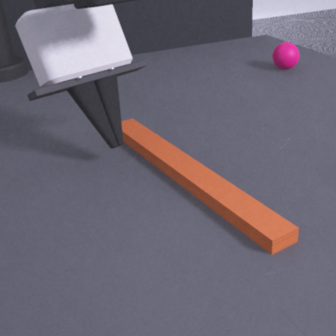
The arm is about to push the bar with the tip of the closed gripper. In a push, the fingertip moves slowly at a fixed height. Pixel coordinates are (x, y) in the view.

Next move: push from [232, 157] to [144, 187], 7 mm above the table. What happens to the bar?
It slides, and turns clockwise by about 25° (seen from above).
